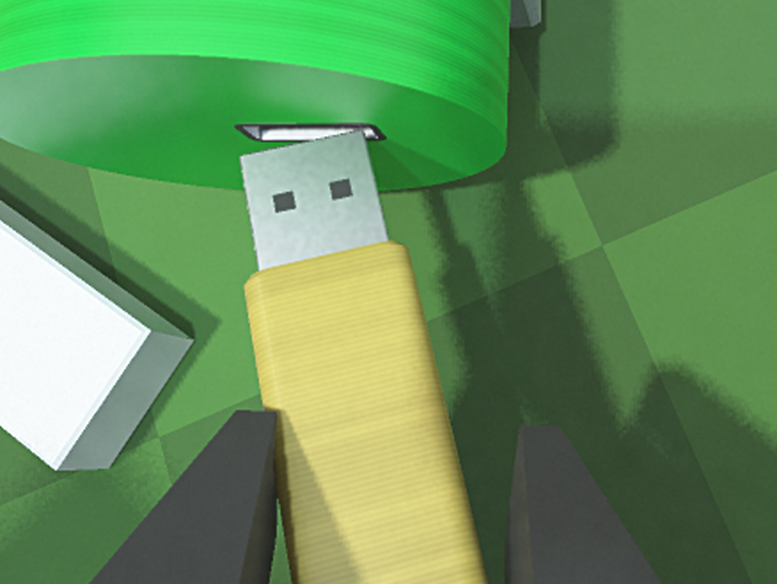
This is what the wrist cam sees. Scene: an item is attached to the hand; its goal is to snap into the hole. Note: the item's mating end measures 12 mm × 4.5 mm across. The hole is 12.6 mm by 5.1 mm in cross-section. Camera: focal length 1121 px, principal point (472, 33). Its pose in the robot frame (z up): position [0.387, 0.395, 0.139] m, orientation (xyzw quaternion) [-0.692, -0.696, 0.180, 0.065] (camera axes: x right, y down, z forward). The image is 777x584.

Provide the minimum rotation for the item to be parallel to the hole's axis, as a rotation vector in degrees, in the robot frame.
[0, 7, -18]
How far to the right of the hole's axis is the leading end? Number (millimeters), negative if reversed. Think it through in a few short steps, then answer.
Leading end at (303, 150), hole at (311, 132)
Gap along the axis ≈ 2.1 mm
Pushed straight in, it lands at (305, 129)
Its miss has a component of 5.7 px to the left
Scale that way ≈ 10.34 px/mm
Offset = 5.7 / 10.34 = 0.6 mm
Answer: -0.6
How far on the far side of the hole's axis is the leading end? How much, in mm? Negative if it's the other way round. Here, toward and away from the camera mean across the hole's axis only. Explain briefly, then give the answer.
Leading end at (303, 150), hole at (311, 132)
Gap along the axis ≈ 2.1 mm
Pushed straight in, it lands at (305, 129)
Its miss has a component of 2.2 px nearer to the camera
Scale that way ≈ 2.57 px/mm
Offset = 2.2 / 2.57 = 0.9 mm
Answer: -0.9
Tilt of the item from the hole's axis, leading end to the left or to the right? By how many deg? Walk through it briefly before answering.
Leading end at (303, 150)
30 mm back along its center line: (367, 469)
If it were straight, that would be at (274, 485)
The difference has a component of 89.7 px to the right
At about 11.74 px/mm, that's 89.7 / 11.74 = 7.6 mm
Its rear end leans asin(7.6 / 30) = 15° that way, so its leading end points to the left
Answer: 15° left
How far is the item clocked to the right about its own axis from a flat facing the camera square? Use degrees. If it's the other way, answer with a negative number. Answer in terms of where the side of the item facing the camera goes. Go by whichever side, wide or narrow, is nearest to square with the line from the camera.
0
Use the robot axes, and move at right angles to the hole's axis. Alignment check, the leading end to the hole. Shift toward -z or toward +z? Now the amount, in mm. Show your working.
Move to the right ≈ 0.6 mm, along [0.00, 0.95, -0.31]
Move further from the camera ≈ 0.8 mm, along [0.00, -0.31, -0.95]
z: 0.6 × -0.31 + 0.8 × -0.95 = -0.9 mm
Answer: 0.9 mm -z
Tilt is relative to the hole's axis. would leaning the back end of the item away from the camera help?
yes
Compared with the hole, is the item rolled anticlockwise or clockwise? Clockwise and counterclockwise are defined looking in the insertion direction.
clockwise
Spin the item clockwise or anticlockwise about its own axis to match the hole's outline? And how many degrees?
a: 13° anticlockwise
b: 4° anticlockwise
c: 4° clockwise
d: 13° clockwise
a
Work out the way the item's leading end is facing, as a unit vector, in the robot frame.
[-0.95, -0.31, -0.12]
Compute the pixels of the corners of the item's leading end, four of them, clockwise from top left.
(238, 154), (363, 127), (365, 147), (244, 173)
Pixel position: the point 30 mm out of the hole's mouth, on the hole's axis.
(282, 459)
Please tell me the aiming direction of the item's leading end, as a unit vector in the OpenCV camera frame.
[-0.25, -0.84, 0.48]
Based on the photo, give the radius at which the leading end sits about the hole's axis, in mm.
1.0
